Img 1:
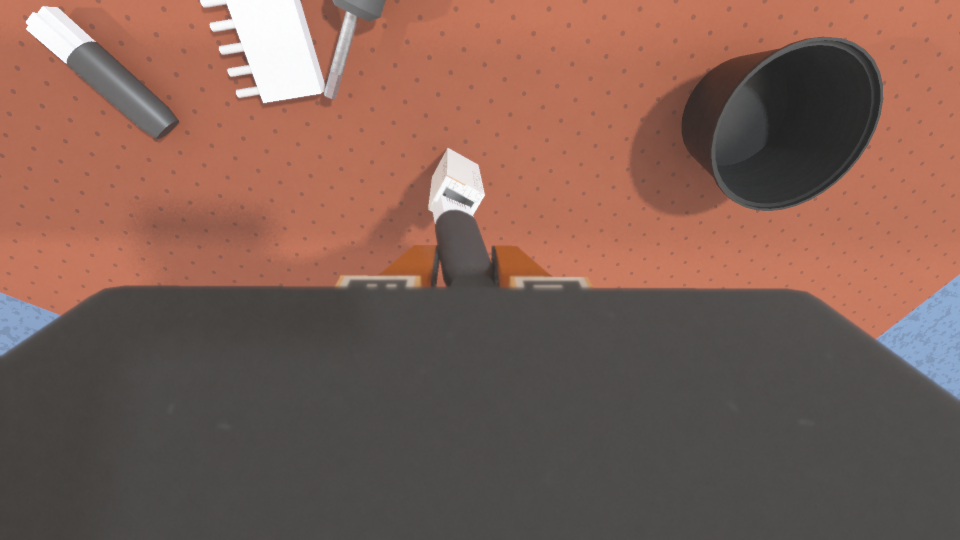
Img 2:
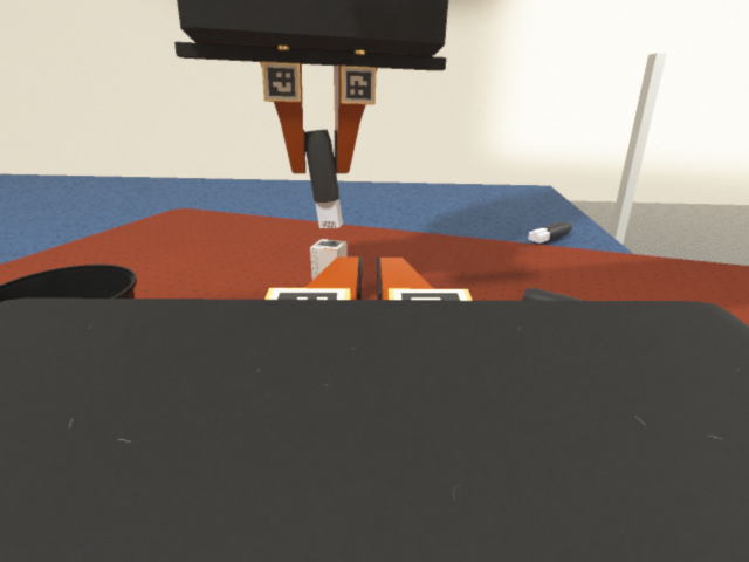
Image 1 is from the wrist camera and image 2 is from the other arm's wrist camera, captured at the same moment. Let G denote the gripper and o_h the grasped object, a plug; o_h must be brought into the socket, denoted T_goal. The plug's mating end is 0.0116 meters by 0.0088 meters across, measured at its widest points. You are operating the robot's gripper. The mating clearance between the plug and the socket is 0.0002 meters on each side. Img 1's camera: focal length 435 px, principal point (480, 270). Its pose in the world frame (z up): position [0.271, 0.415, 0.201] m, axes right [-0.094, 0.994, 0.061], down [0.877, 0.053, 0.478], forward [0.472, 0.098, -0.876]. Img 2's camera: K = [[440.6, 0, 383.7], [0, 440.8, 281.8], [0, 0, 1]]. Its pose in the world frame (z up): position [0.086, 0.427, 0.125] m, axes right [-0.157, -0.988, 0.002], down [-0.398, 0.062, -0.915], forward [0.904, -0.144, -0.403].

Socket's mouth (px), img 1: (456, 202)
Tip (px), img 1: (451, 208)
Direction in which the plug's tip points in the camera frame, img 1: [-0.16, -0.52, 0.84]
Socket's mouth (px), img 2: (328, 244)
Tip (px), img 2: (331, 226)
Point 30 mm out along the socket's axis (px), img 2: (325, 191)
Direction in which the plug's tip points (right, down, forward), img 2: [0.11, 0.92, 0.37]
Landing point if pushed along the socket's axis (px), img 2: (332, 244)
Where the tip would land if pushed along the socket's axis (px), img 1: (451, 198)
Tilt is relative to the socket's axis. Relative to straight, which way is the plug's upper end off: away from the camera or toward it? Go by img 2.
Its upper end is off away from the camera.
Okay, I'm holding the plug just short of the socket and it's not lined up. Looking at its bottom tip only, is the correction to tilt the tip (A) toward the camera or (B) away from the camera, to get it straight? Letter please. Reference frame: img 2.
B
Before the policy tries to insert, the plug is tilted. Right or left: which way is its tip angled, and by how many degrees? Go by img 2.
Right, 6 degrees
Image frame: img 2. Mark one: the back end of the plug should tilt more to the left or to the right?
right
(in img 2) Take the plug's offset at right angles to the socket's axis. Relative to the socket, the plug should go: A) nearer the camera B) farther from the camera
B
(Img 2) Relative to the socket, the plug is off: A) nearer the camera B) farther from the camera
A
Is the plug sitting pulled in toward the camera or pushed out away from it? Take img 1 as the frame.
Pulled in toward the camera, 1.6 mm.
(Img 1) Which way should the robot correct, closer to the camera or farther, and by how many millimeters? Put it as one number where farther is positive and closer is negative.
+1.6 mm
